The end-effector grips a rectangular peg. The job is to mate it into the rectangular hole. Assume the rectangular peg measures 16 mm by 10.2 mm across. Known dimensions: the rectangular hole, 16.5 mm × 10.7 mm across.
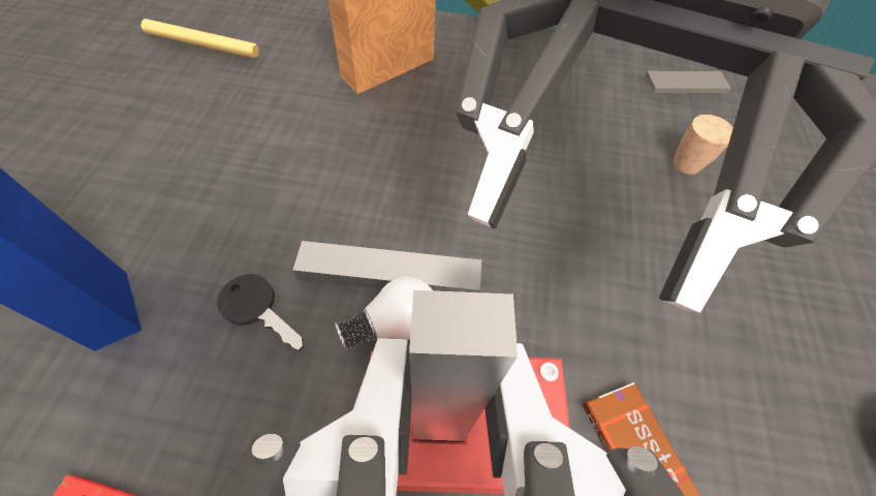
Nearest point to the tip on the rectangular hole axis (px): (439, 422)
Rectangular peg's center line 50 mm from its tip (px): (448, 383)
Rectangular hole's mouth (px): (439, 423)

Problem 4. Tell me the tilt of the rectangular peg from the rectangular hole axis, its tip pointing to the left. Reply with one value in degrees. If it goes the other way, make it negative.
0
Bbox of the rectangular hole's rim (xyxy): [413, 405, 465, 442]
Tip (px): (439, 422)

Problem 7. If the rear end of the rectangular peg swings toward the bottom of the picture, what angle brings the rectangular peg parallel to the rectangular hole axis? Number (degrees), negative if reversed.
0
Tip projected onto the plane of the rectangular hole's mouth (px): (439, 423)
